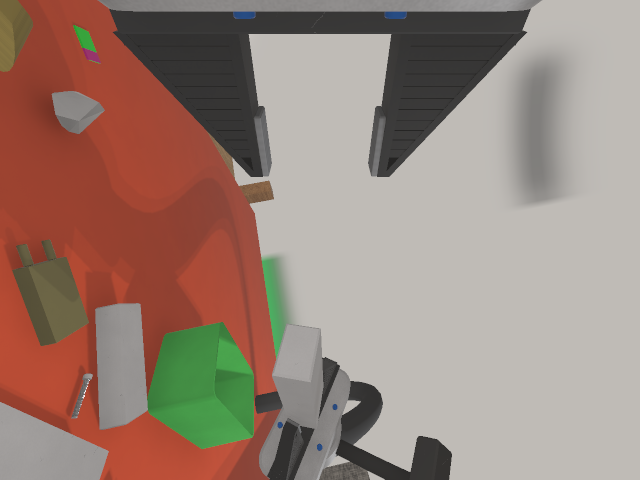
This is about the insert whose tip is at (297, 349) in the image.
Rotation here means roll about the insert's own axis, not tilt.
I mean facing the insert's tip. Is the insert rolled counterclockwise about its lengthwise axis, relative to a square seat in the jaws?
yes
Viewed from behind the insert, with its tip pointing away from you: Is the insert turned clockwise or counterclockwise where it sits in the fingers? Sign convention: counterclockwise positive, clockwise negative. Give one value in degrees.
-15
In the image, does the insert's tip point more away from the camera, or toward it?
toward
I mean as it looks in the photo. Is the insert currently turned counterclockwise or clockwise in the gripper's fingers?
counterclockwise
